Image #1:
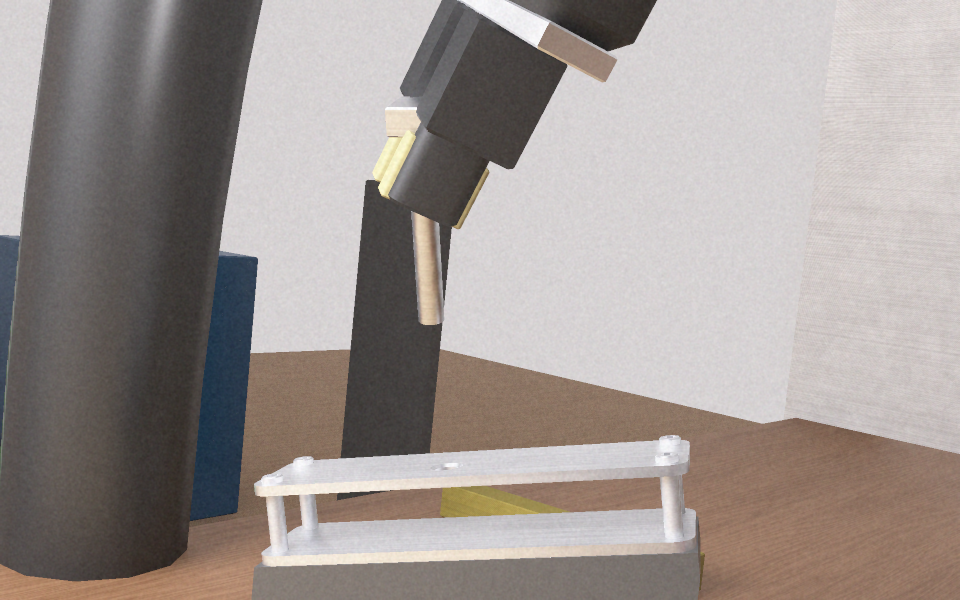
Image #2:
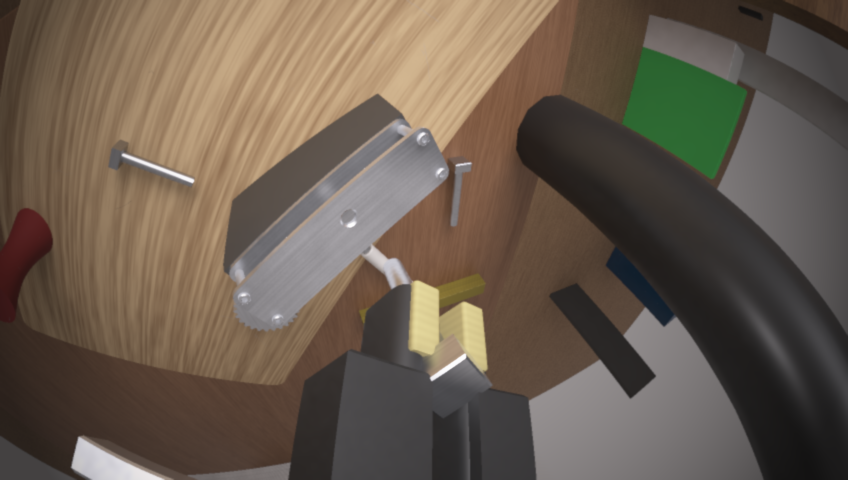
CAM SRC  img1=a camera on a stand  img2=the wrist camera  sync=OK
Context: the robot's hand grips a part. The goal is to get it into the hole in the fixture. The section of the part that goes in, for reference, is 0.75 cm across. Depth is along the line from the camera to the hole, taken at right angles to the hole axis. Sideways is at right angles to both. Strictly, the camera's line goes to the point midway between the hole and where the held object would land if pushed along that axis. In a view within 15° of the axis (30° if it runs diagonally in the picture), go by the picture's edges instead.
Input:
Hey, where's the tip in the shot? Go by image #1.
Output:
[431, 319]
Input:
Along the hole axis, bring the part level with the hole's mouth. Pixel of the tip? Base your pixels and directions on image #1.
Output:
[446, 466]
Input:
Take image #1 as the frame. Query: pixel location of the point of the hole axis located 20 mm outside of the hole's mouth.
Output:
[439, 398]
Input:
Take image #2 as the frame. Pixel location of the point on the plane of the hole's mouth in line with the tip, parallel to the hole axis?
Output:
[349, 218]
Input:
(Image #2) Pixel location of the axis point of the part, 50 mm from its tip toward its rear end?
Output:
[434, 353]
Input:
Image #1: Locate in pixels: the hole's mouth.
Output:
[446, 466]
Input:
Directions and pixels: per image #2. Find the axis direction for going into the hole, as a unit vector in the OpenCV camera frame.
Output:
[-0.55, -0.48, 0.69]
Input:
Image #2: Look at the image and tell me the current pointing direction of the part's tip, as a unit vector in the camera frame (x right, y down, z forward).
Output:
[-0.28, -0.34, 0.90]
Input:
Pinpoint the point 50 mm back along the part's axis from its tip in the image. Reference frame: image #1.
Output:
[421, 149]
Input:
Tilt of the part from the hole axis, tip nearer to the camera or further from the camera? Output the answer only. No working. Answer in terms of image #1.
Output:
further
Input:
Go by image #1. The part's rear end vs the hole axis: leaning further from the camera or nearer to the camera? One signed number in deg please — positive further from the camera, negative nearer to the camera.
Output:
-21
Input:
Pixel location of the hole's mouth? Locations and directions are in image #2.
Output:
[349, 218]
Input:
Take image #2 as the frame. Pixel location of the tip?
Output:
[393, 267]
